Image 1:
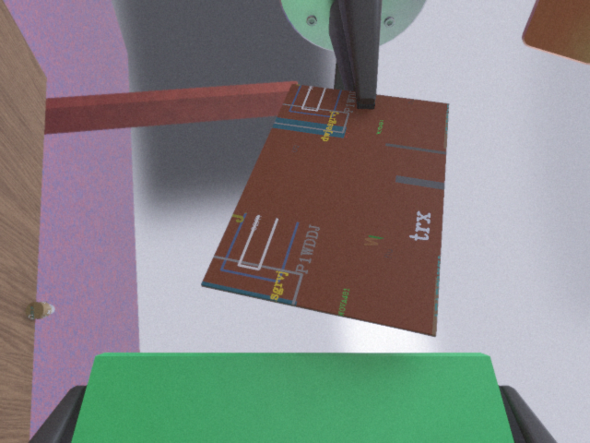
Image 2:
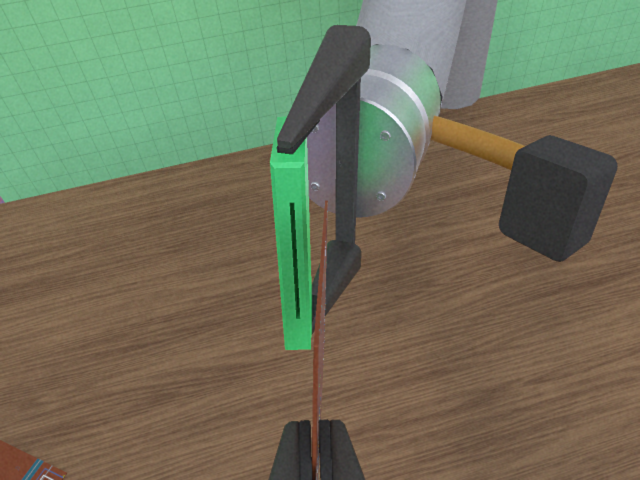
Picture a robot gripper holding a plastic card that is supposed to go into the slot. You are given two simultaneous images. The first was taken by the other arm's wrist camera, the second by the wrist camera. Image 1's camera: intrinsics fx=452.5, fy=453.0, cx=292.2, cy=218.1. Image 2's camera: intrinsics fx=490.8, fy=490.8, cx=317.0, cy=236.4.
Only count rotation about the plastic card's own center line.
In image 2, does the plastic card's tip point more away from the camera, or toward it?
away
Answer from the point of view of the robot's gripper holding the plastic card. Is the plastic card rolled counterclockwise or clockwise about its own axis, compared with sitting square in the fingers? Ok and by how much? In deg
2° clockwise
